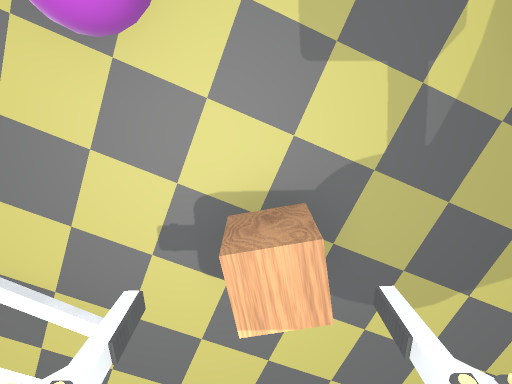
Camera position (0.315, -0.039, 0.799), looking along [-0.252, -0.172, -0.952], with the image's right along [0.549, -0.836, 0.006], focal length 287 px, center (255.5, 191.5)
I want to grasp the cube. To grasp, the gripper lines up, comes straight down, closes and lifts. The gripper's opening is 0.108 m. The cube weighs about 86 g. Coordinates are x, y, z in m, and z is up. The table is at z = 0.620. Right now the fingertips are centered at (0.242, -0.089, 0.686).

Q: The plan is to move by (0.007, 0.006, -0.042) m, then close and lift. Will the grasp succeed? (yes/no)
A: yes

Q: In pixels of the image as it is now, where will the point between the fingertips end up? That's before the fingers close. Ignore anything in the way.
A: (256, 238)

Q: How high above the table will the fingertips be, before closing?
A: 0.024 m

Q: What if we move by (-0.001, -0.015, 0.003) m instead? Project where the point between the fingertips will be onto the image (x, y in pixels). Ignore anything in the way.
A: (285, 318)

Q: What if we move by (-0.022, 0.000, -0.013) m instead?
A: (236, 310)
